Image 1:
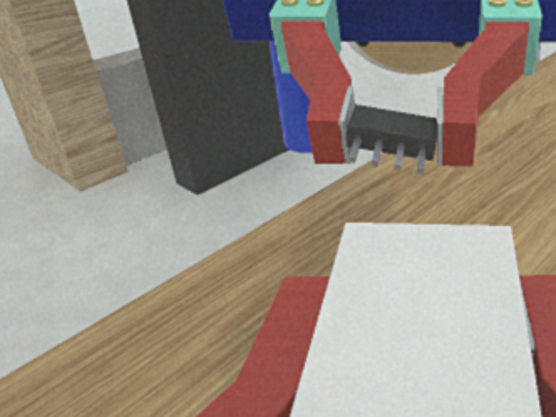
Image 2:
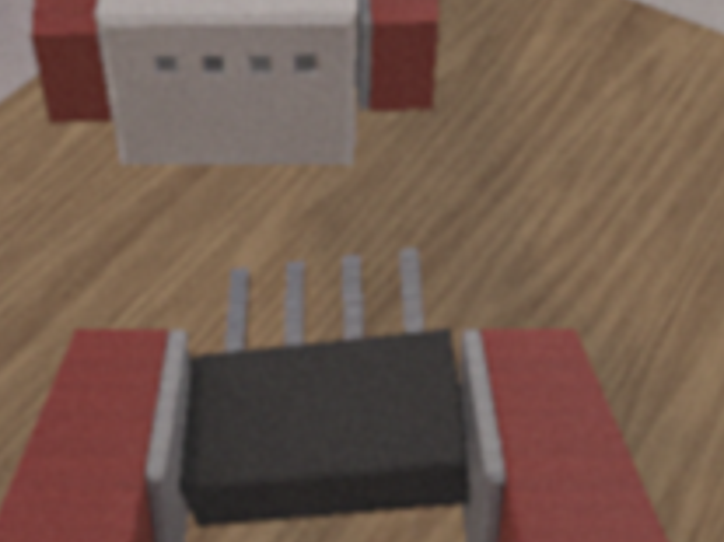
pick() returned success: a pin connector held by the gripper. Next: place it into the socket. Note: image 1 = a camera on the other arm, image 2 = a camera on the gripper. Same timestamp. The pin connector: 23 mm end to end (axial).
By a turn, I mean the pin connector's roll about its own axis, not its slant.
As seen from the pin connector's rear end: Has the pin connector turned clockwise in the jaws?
No

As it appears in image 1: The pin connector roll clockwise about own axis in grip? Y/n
Yes
